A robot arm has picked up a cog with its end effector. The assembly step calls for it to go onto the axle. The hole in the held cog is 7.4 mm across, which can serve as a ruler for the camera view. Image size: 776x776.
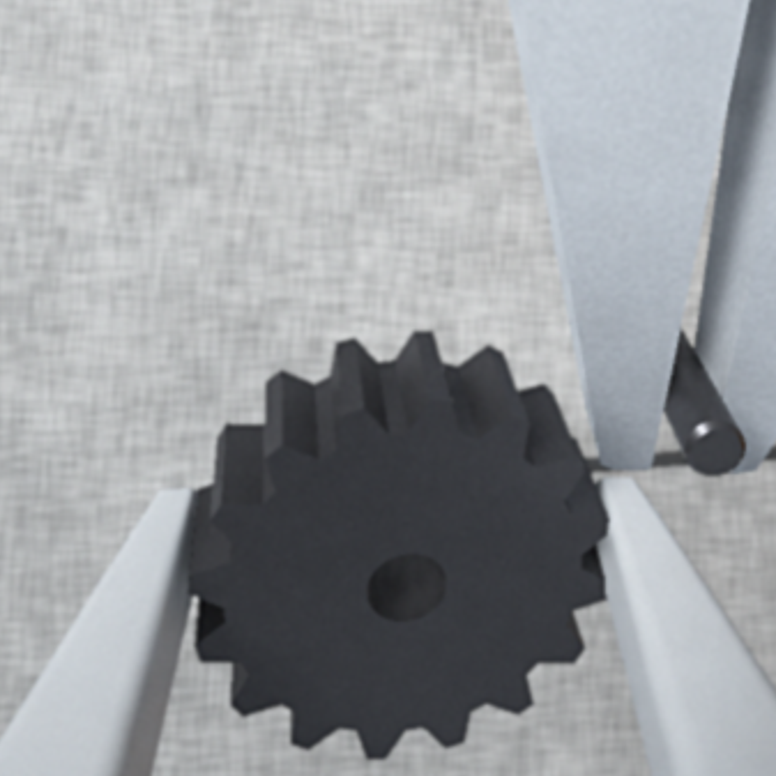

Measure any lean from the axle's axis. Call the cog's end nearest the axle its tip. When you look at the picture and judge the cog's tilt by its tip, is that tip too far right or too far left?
The tip is too far left.
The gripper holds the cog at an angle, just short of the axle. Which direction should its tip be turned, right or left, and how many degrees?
Right, 4 degrees
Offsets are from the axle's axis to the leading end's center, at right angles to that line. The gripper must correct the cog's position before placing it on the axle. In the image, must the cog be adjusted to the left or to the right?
To the right
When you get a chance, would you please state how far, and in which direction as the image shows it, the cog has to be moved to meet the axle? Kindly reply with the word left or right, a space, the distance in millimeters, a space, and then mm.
right 33.1 mm
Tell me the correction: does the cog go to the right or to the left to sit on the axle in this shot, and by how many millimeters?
To the right, 33.1 millimeters
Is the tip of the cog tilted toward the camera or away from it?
toward
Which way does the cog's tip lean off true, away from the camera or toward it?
Toward
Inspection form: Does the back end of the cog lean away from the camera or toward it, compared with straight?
The back end leans 5° away from the camera.
